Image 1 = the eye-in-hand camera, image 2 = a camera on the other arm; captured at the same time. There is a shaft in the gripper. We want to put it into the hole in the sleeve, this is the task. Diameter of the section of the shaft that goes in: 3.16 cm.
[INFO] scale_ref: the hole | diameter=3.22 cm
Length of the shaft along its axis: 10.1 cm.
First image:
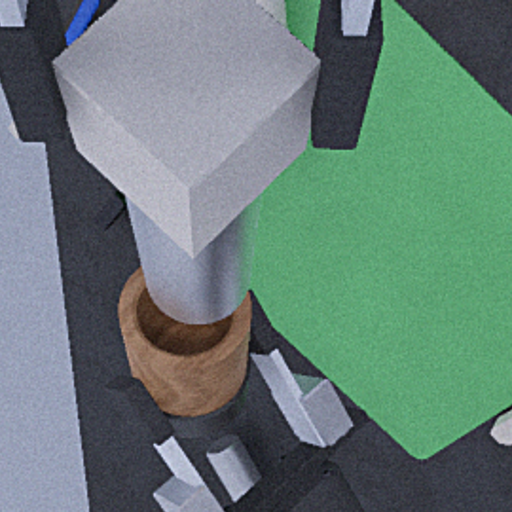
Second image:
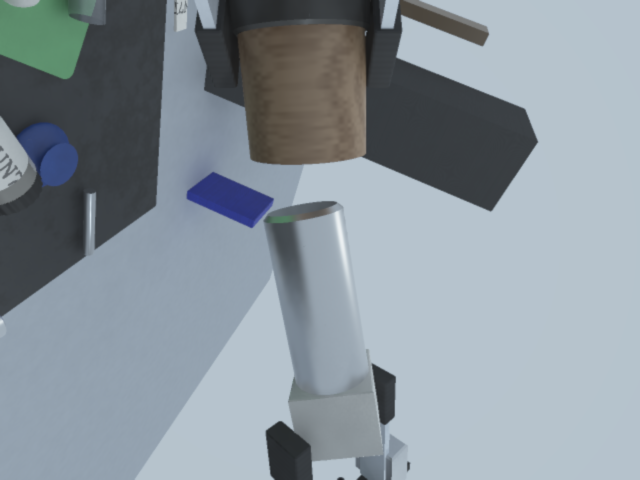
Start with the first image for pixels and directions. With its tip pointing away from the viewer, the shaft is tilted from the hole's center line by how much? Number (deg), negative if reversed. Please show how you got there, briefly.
If it were straight, the shaft would be seen about 31° from end-on
It's seen about 21° from end-on
Its back end leans 31 - 21 = 10° toward the viewer, so its tip points away from the viewer
=> 10
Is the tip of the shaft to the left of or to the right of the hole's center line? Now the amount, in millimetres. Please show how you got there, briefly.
Tip at (198, 276), hole at (185, 308)
Gap along the axis ≈ 20.2 mm
Pushed straight in, it lands at (199, 309)
Its miss has a component of 14.1 px to the right
Scale that way ≈ 3.06 px/mm
Offset = 14.1 / 3.06 = 4.6 mm
=> 4.6 mm right
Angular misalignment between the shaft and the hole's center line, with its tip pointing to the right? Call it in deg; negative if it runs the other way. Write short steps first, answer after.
Tip at (198, 276)
50 mm back along its center line: (194, 199)
If it were straight, that would be at (194, 164)
The difference has a component of 1.8 px to the left
At about 4.19 px/mm, that's 1.8 / 4.19 = 0.4 mm
Its back end leans asin(0.4 / 50) = 0° that way
=> 0
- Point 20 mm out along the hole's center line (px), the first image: (182, 276)
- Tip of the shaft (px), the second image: (302, 208)
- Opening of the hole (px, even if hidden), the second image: (308, 154)
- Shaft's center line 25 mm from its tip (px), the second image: (313, 269)
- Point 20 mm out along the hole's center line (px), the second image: (310, 205)
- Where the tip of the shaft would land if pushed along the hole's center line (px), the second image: (299, 155)
